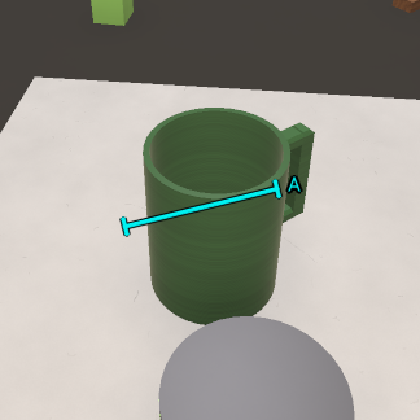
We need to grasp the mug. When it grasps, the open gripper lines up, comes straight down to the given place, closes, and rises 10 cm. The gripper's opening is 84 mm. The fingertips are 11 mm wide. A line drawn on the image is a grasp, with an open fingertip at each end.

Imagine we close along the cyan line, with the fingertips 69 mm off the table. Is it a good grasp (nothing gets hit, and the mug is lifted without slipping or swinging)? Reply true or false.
false
